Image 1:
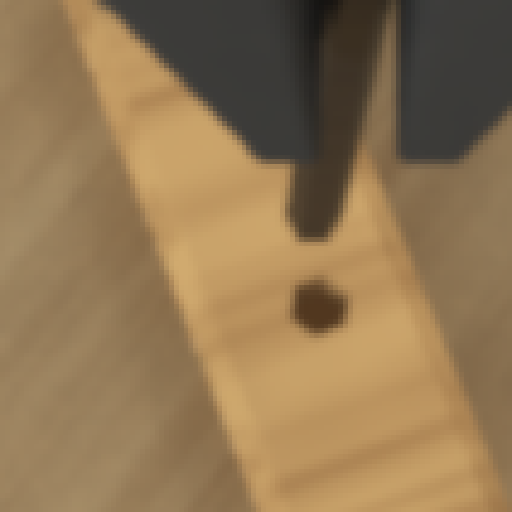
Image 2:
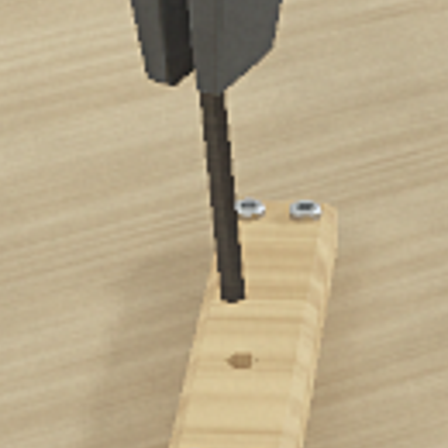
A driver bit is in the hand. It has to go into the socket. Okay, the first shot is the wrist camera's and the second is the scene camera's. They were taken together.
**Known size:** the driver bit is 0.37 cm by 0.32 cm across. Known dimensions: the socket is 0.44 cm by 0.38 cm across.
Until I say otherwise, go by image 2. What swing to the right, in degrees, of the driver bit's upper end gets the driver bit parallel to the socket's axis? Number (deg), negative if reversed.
3
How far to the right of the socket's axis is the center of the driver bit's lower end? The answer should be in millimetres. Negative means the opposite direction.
-0.8
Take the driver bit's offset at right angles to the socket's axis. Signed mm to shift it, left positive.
-0.8 mm
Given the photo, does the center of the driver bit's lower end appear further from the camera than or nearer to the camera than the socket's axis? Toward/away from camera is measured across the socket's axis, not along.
Nearer
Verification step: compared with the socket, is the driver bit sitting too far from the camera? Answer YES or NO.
NO
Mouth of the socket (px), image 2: [242, 360]
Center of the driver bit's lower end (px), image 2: [233, 297]
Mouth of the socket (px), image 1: [319, 306]
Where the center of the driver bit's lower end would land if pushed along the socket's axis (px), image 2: [236, 371]
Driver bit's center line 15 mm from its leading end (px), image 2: [222, 193]
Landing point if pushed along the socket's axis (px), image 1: [311, 267]
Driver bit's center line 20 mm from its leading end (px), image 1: [336, 98]
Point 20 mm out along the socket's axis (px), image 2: [236, 225]
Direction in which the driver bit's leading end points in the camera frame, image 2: [0.07, 0.84, 0.55]
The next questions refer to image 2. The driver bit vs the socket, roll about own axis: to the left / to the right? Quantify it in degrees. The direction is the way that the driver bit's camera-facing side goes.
Left, 21°
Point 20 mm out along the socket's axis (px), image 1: [323, 216]
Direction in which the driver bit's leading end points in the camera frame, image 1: [-0.09, 0.19, 0.98]
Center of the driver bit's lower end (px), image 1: [313, 218]
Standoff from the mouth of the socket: 10.9 mm
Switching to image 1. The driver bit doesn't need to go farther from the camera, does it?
No, it doesn't.
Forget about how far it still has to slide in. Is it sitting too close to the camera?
No
